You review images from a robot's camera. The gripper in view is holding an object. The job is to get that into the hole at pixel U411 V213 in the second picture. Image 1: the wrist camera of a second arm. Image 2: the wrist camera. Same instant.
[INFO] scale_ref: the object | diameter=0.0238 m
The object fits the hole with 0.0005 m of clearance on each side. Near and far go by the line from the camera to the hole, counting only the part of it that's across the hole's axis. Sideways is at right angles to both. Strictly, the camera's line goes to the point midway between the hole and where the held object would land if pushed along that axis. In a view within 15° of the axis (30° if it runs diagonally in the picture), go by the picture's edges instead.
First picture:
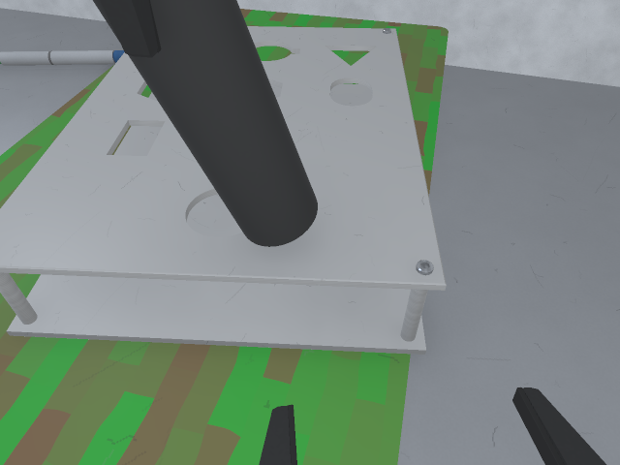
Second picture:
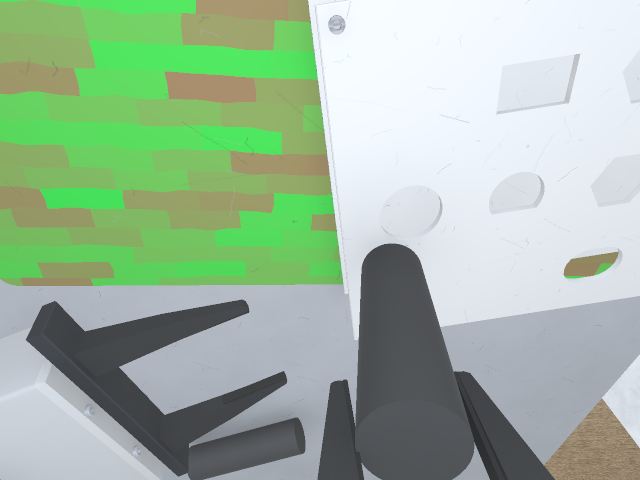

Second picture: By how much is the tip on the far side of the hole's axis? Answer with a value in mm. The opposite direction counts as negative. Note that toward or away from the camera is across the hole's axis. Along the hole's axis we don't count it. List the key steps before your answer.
The second picture: tip at (391, 271), hole at (411, 213)
The first picture: tip at (278, 213), hole at (223, 210)
Let g be the gap along the axis, d the offset away from the second picture's camera, and s the offset to the right in the second picture
s ≈ -16.0 mm
In the second picture it looks 16.4 mm out along the axis: 0.58 g + 0.81 d + 0.07 s = 16.4
In the first picture it looks -3.3 mm out along the axis: 0.76 g + 0.02 d + 0.65 s = -3.3
Solving: g = 8.9 mm, d = 15.2 mm
Final answer: 15.2
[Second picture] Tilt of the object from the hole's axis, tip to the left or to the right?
right
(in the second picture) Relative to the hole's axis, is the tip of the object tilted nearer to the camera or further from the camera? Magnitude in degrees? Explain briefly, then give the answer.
If it were straight, the object would be seen about 42° from end-on
It's seen about 26° from end-on
Its back end leans 42 - 26 = 16° nearer to the camera, so its tip points further from the camera
Final answer: further, 16 degrees
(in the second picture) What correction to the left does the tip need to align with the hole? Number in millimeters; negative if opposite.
-16.0
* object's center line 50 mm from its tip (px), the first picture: (205, 70)
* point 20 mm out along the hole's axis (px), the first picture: (215, 160)
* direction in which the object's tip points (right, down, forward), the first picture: [0.26, 0.58, 0.77]
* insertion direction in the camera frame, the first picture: [0.00, 0.72, 0.70]
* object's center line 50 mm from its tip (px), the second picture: (401, 348)
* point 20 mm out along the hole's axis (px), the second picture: (427, 243)
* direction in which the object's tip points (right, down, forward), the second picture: [0.11, -0.36, 0.93]
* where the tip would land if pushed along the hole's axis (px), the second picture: (386, 257)
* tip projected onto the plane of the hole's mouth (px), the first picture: (280, 235)
